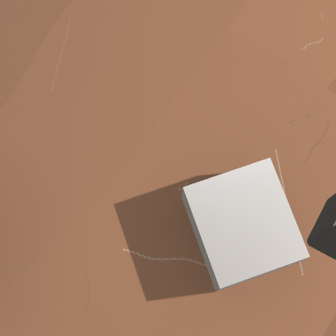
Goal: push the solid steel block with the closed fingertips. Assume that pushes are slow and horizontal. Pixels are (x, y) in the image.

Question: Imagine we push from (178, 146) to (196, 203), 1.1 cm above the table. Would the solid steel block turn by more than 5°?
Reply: Yes
